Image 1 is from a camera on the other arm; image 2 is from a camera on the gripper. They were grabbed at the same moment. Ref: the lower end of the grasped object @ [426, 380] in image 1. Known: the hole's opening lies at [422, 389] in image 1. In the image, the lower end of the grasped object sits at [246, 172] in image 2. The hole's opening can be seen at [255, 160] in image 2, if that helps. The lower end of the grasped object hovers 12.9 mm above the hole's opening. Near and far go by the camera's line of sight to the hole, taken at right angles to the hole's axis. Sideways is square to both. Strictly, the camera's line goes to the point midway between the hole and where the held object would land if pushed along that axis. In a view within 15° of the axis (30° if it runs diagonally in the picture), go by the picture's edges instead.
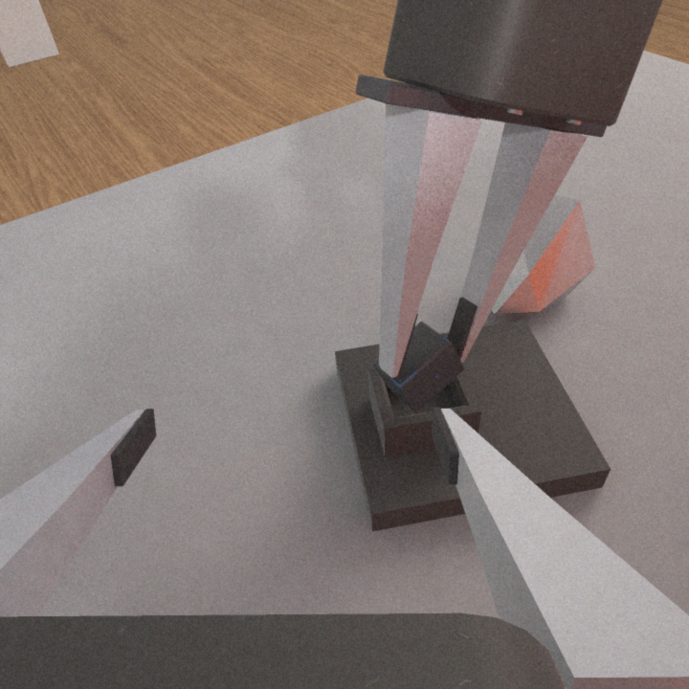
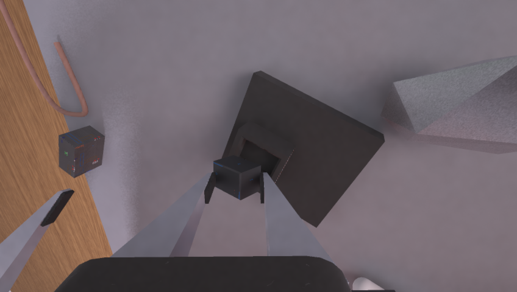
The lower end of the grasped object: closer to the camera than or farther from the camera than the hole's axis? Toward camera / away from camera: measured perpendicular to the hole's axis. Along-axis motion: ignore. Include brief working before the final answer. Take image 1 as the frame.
Image 1: leading end at [426, 380], hole at [422, 389]
Image 2: leading end at [246, 172], hole at [255, 160]
Let g be the gap along the axis, d the offset away from image 1's camera, and s the offset to the right in image 1
s ≈ 1.7 mm
In image 1 it looks 4.6 mm out along the axis: 0.65 g + 0.76 d = 4.6
In image 2 it looks 11.4 mm out along the axis: 0.58 g - 0.82 d + 0.06 s = 11.4
Solving: g = 12.7 mm, d = -4.8 mm
=> closer
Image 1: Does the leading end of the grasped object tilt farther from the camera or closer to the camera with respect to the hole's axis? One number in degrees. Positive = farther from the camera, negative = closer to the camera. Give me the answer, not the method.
+8
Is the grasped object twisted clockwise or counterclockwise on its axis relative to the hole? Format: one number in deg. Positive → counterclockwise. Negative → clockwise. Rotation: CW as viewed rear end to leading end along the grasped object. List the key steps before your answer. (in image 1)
Across its leading end, its midline runs from [404, 400] to [448, 360]
Matched to the hole, that would run from [399, 391] to [454, 368]
So it's rolled about 24° counterclockwise
=> +24
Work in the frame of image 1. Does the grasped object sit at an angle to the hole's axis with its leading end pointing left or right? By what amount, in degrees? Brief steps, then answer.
Leading end at [426, 380]
20 mm back along its center line: [412, 356]
If it were straight, that would be at [428, 350]
The difference has a component of 15.2 px left
At about 2.24 px/mm, that's 15.2 / 2.24 = 6.8 mm
Its rear end leans asin(6.8 / 20) = 20° that way, so its leading end points right
=> right, 20°
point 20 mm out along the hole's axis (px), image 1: [424, 362]
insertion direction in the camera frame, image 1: [0.06, 0.70, 0.71]
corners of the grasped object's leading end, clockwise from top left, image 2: [235, 156], [260, 165], [259, 188], [234, 177]
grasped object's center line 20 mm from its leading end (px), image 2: [228, 179]
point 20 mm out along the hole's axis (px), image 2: [245, 171]
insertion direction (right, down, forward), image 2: [0.37, -0.38, 0.85]
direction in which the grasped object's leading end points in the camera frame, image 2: [0.66, -0.19, 0.73]
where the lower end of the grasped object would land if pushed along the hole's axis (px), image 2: [253, 165]
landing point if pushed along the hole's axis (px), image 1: [425, 397]
